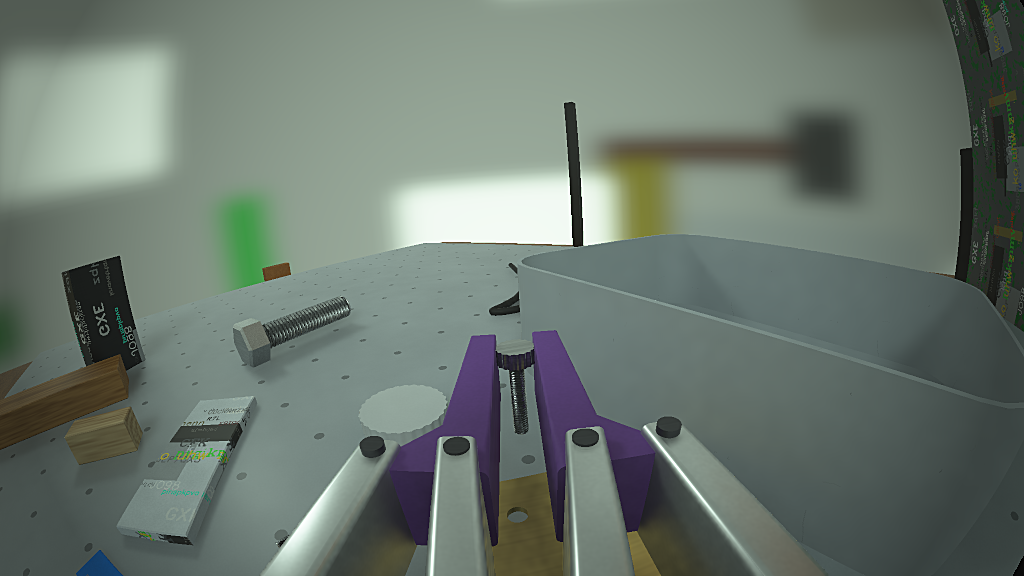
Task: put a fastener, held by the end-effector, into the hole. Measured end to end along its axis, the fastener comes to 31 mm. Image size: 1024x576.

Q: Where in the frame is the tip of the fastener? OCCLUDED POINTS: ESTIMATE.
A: [521, 430]

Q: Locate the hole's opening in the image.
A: [517, 514]

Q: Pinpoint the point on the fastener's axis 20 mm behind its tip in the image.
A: [517, 378]

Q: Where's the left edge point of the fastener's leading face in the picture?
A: [514, 431]

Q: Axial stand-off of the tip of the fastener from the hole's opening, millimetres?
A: 6.5 mm

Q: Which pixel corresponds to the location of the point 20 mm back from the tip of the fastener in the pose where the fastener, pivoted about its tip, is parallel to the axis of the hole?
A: [518, 378]

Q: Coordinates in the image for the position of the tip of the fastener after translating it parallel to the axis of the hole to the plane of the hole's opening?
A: [522, 445]

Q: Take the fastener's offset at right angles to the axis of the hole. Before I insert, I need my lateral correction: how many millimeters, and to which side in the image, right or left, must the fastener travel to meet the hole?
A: 2.9 mm, left

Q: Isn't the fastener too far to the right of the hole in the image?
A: Yes

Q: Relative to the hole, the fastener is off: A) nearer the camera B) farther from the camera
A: B

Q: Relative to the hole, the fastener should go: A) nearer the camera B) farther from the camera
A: A

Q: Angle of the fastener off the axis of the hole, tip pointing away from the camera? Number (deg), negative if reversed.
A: -1.0

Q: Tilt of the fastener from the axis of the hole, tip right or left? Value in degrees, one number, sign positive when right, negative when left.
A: 0.7
